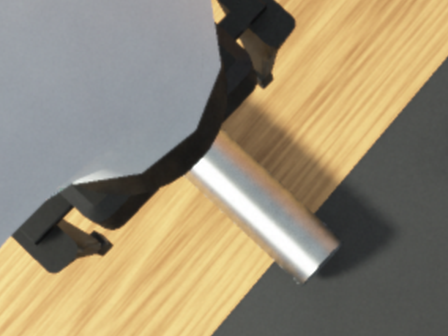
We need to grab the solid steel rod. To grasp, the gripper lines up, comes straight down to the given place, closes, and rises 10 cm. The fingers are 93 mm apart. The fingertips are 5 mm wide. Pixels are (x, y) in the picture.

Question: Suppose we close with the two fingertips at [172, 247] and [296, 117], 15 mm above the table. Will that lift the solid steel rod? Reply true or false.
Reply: true
